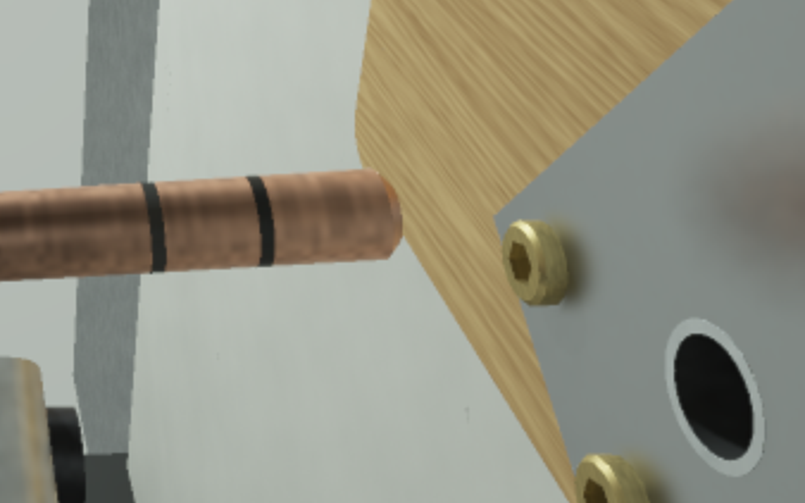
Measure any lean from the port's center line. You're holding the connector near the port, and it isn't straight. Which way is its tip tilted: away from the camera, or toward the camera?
toward
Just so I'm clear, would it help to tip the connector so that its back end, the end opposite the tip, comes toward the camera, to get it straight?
Yes
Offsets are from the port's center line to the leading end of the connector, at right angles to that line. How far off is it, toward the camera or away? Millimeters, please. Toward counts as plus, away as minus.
-12.1 mm
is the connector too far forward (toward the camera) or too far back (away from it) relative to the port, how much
too far back, 12.1 mm
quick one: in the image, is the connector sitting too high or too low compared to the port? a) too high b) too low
a
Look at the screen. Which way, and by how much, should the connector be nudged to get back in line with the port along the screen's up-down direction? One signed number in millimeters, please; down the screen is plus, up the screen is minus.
+11.5 mm
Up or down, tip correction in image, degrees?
Down 2°
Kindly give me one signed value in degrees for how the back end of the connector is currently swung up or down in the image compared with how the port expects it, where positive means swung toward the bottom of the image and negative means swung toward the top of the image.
+2°
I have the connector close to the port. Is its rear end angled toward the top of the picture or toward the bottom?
Bottom
